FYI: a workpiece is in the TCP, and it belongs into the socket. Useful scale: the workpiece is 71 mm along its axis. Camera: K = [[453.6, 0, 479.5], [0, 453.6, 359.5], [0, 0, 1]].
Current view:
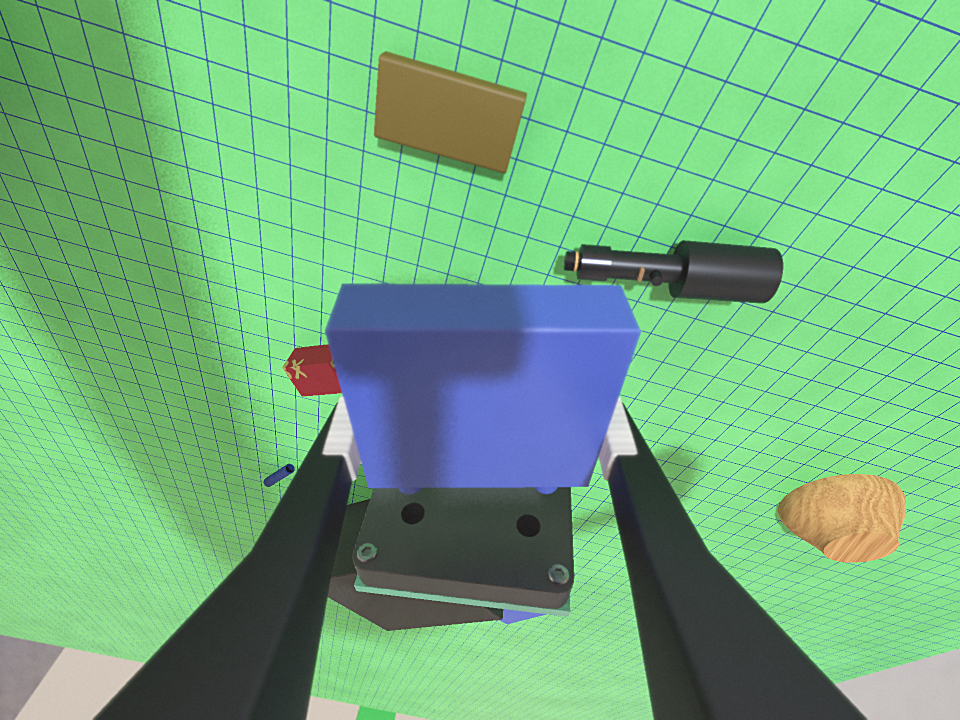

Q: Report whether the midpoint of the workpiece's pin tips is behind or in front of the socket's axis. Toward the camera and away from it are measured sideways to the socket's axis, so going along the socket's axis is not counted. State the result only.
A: in front
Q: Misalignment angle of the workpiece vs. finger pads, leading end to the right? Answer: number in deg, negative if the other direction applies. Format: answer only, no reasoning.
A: -1
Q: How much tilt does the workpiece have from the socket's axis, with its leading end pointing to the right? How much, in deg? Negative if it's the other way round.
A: -1
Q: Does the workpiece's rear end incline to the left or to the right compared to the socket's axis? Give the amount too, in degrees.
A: right, 1 deg
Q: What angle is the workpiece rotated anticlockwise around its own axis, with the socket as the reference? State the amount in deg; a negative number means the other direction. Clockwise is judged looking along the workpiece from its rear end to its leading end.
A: 7
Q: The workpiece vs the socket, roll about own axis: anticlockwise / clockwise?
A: anticlockwise
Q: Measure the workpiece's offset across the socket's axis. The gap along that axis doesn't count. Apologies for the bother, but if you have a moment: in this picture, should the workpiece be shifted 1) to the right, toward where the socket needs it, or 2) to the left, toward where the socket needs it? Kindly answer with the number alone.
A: 2
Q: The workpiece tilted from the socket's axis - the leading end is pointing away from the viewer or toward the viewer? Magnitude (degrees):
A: away, 1 deg
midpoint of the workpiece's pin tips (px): (478, 483)
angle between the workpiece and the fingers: 89 deg
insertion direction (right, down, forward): [0.00, 0.74, 0.67]
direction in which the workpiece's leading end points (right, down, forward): [-0.02, 0.73, 0.69]
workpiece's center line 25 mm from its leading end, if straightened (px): (477, 434)
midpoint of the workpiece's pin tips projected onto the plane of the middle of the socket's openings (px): (478, 528)
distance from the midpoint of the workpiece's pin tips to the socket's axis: 5 mm
